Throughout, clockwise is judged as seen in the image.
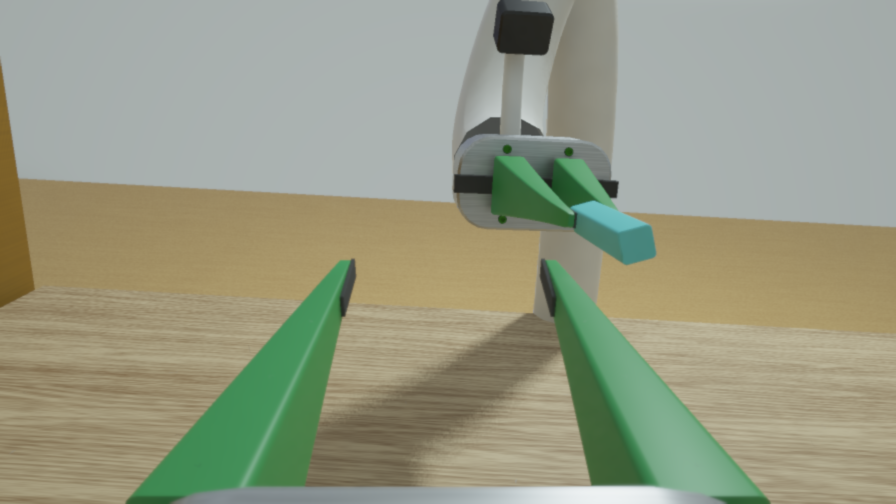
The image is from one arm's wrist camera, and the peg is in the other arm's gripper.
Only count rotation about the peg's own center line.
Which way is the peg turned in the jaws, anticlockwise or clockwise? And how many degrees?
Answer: anticlockwise, 17°
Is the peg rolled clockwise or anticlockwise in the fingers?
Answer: anticlockwise
